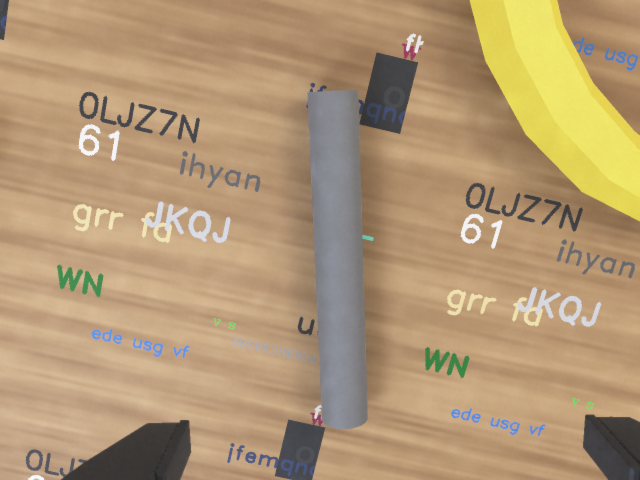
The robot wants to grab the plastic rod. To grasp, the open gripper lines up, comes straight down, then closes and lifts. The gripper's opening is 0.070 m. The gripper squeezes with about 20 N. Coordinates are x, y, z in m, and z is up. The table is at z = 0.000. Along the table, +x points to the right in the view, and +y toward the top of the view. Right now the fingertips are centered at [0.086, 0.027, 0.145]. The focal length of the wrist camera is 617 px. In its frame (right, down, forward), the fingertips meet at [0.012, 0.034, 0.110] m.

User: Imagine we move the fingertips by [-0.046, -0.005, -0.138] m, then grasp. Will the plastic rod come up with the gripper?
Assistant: No

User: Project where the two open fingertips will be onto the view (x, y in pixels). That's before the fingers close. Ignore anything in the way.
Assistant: [150, 272] and [325, 269]
